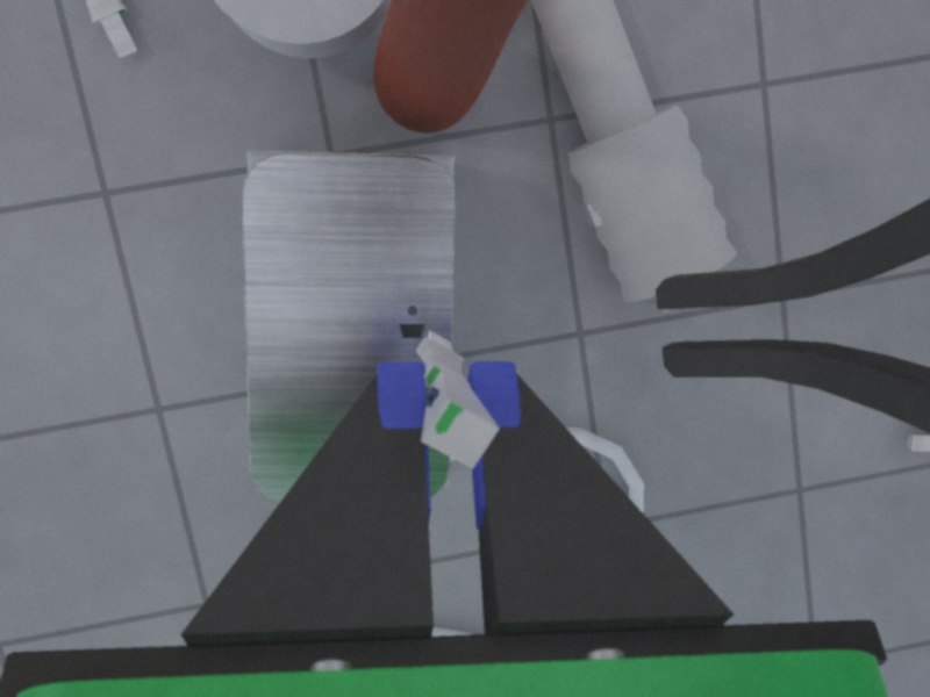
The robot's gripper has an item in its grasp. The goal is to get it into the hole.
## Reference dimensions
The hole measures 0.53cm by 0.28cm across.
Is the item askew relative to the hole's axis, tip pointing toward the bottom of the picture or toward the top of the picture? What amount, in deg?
up, 6°

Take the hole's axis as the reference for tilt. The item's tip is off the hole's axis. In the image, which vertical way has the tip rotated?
Up
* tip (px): (436, 340)
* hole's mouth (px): (412, 331)

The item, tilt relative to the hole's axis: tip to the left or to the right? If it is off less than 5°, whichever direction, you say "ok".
ok

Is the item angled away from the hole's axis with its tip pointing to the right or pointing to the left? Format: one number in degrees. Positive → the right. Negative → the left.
-1

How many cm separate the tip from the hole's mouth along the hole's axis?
Can't tell exactly from nearly end-on: roughly 0.20 to 2.00 cm. A side view would settle it.
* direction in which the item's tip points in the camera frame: [-0.10, -0.28, 0.95]
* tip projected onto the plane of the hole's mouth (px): (433, 329)

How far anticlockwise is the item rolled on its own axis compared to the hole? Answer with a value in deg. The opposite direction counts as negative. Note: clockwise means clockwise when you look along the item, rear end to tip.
-30

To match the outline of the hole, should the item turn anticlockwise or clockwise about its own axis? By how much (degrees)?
anticlockwise, 30°
